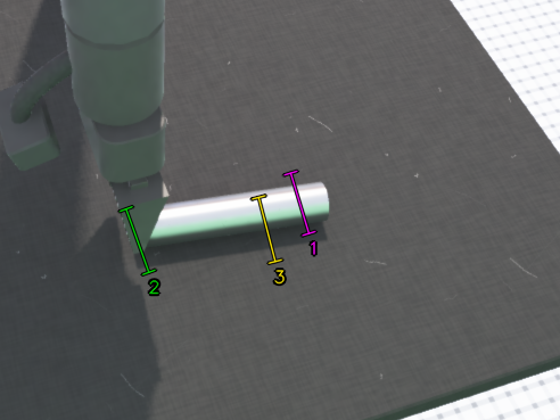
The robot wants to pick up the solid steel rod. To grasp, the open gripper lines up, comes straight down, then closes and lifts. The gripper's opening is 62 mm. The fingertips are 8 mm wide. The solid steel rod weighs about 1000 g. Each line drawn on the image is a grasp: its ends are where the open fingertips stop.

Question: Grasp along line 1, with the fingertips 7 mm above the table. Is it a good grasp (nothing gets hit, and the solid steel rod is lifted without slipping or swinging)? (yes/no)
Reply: no
